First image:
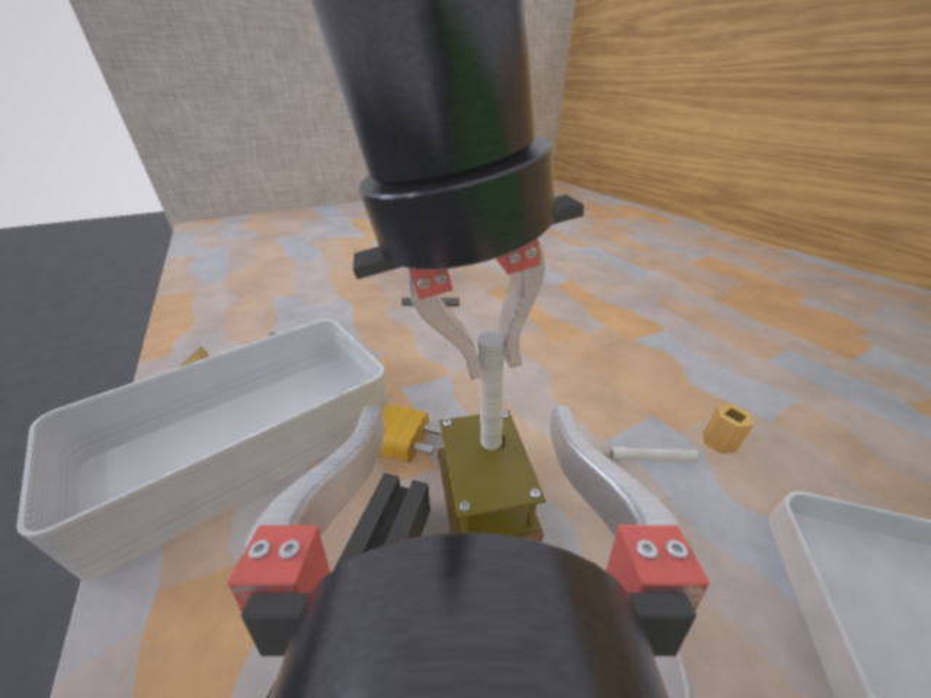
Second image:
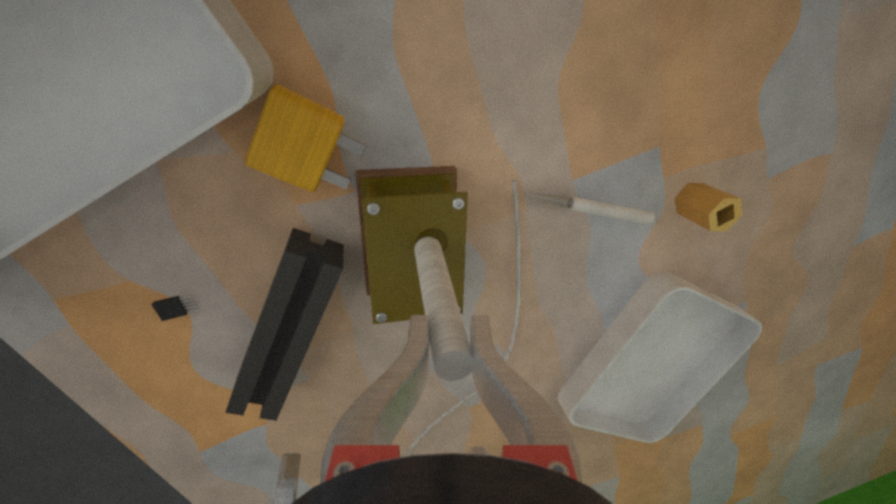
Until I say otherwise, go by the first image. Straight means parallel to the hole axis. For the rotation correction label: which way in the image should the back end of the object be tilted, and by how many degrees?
Right, 3°
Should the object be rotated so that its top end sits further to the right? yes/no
yes
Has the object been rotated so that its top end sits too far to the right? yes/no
no
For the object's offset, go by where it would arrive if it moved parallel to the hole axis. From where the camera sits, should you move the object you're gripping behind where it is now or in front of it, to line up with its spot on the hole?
Behind
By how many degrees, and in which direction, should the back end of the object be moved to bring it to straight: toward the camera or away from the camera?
2°, away from the camera
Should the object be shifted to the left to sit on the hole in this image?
No
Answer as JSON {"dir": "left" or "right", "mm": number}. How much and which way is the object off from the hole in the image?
{"dir": "left", "mm": 2.1}
